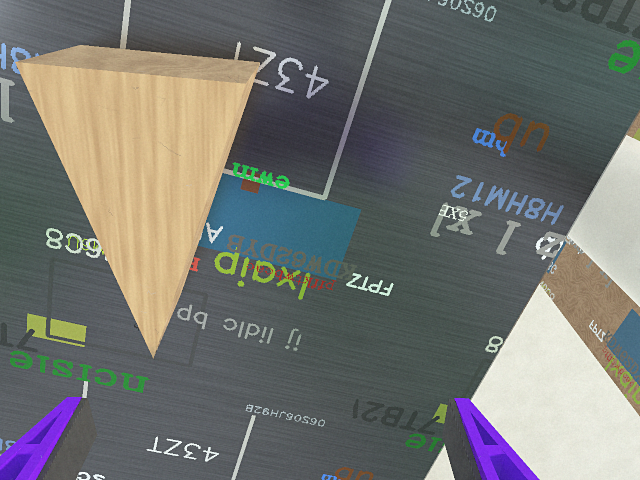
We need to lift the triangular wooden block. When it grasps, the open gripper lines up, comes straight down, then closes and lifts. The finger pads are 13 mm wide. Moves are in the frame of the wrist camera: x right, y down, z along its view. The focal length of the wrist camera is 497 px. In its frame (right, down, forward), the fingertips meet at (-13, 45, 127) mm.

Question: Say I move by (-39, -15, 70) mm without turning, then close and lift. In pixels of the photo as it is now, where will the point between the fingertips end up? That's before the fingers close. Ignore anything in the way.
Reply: (190, 315)

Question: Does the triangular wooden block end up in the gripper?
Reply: Yes.

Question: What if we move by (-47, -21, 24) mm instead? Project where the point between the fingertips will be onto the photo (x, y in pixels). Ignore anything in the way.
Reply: (124, 318)

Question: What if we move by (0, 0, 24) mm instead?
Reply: (278, 388)

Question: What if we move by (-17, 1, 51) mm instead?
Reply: (237, 368)
